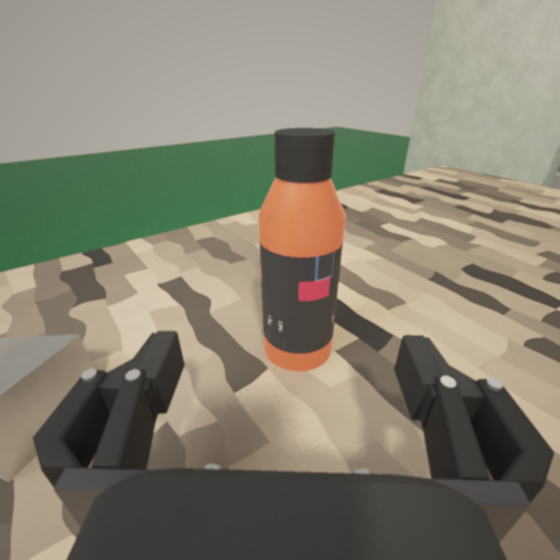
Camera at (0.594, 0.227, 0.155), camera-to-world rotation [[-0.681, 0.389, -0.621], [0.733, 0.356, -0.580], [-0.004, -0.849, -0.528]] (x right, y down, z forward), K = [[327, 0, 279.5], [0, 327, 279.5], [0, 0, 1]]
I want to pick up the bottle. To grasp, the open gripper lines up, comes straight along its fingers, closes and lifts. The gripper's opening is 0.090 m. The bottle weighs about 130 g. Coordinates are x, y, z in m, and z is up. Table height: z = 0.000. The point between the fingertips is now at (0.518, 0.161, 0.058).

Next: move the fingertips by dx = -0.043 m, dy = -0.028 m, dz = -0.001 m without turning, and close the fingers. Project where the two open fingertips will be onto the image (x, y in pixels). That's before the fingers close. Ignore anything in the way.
(220, 285) and (384, 287)

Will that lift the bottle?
No.

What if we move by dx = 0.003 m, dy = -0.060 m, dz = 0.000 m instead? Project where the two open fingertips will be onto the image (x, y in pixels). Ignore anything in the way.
(112, 296) and (284, 299)

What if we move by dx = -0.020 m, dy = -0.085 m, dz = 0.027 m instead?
(121, 222) and (279, 223)

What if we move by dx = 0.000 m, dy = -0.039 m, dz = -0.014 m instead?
(144, 332) and (319, 336)

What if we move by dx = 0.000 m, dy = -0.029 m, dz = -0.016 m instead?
(154, 344) and (335, 348)

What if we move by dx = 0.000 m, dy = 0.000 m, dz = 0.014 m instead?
(176, 322) and (404, 326)

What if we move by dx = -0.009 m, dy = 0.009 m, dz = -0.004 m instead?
(213, 354) and (425, 358)
